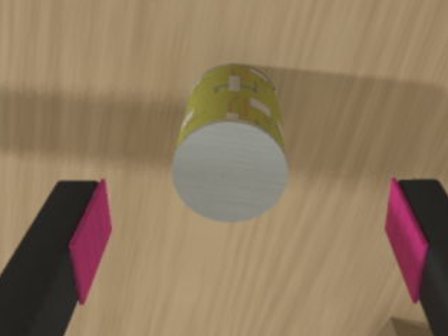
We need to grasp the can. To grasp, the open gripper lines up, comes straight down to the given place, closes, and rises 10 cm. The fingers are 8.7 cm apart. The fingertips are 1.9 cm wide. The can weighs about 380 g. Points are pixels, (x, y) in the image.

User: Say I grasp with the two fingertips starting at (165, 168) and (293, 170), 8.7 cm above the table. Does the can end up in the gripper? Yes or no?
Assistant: Yes
